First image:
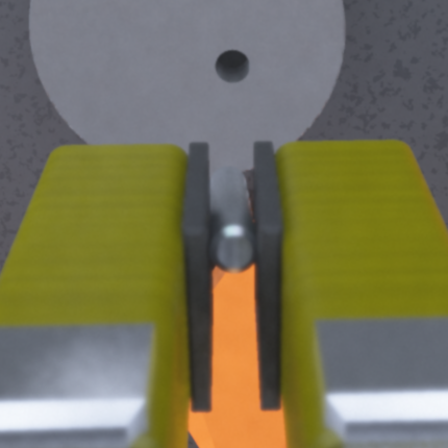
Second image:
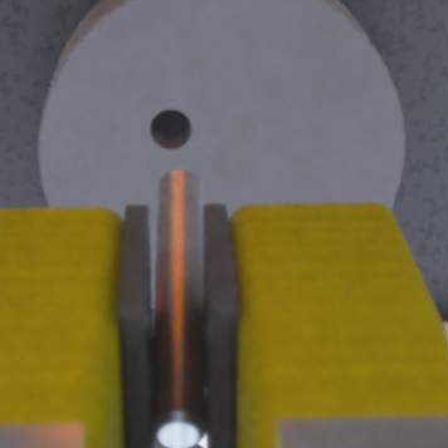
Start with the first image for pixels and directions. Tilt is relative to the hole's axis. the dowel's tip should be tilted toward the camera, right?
yes

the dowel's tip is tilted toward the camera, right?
no

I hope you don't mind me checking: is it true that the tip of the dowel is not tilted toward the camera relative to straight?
Yes

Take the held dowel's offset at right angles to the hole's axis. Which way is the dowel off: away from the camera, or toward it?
away

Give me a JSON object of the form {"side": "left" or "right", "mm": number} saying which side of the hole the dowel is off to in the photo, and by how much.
{"side": "left", "mm": 1}
